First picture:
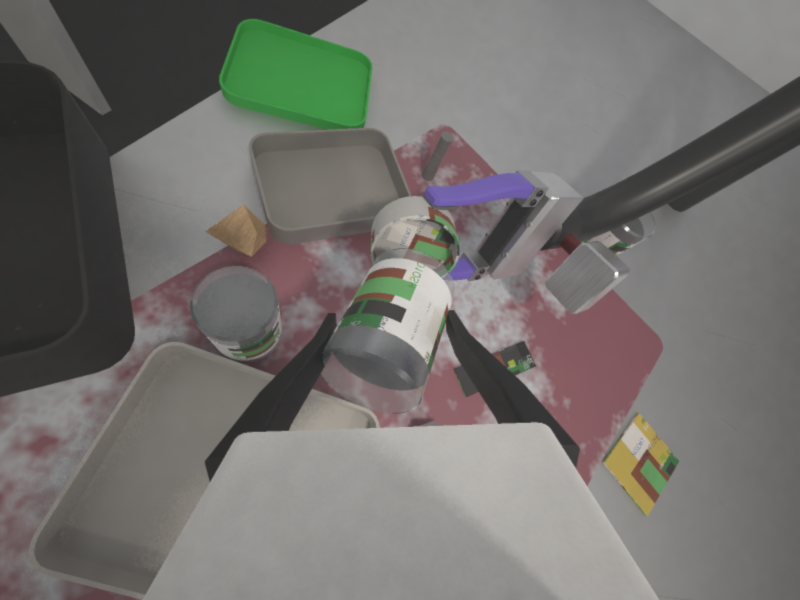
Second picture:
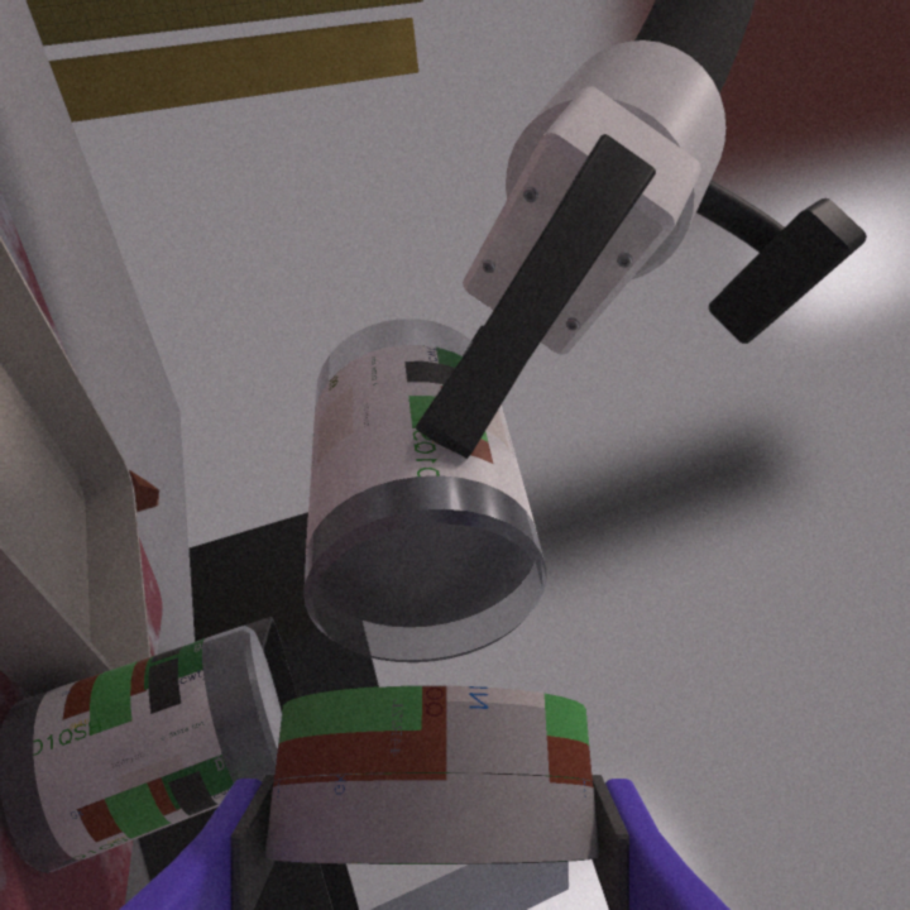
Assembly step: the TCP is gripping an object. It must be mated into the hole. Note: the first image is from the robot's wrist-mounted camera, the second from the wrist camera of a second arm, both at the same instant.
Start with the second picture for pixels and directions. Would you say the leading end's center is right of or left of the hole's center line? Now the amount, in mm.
left, 1.7 mm
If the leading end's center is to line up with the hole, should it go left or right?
right
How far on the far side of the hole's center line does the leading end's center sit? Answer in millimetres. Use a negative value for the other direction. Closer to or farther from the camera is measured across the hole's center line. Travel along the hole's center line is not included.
2.3
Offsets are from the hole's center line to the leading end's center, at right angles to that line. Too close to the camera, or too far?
Too far.
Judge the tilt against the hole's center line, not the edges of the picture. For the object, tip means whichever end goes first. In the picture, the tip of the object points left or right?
right
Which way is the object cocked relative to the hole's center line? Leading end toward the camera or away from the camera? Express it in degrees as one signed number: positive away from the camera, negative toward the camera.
-19
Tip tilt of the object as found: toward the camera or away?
As found, the tip is tilted 19° toward the camera.
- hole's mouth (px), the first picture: [415, 255]
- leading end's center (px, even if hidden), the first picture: [413, 281]
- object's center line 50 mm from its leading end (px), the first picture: [385, 345]
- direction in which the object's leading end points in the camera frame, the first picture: [0.31, -0.70, 0.65]
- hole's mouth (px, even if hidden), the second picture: [434, 712]
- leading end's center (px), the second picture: [428, 600]
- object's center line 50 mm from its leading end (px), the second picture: [412, 447]
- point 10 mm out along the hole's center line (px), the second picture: [435, 660]
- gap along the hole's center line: 22.9 mm
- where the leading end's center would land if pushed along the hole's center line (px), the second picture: [426, 714]
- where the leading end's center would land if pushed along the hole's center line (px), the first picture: [410, 256]
